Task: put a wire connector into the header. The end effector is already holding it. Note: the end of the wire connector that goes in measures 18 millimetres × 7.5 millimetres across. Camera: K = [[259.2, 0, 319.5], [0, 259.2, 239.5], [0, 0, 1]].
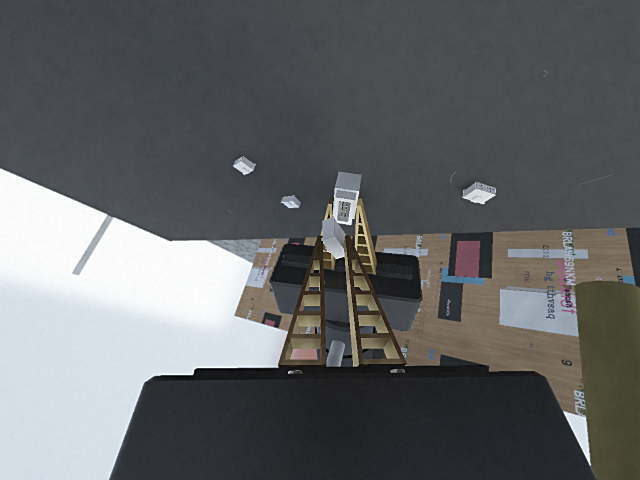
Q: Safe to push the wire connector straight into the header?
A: Not yet. Tilt the wire connector's rear end 12° to the left, pivoting on its leading end. Twist it 28° clockwise, as seen from its rear end. Move the wire connector 3.7 mm to the right and 5.2 mm further from the camera. Then guide it straight in.
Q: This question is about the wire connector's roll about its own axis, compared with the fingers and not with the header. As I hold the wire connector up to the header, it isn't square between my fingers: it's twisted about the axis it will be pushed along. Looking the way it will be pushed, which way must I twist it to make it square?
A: Clockwise
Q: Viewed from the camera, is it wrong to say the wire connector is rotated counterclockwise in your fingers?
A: No
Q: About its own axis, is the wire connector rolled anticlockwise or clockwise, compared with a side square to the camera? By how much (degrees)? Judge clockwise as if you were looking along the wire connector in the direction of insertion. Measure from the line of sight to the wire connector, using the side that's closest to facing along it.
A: anticlockwise, 22°
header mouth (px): [343, 211]
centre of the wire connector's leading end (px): [334, 227]
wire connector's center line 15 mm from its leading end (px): [335, 247]
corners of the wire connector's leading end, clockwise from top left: [321, 220], [333, 216], [345, 234], [334, 237]
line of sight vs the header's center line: 46°
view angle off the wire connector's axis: 49°
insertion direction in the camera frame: [0.19, -0.77, 0.61]
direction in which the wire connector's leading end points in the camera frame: [-0.01, -0.78, 0.62]
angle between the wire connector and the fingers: 0°
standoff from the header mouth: 19.4 mm
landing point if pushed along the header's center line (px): [339, 205]
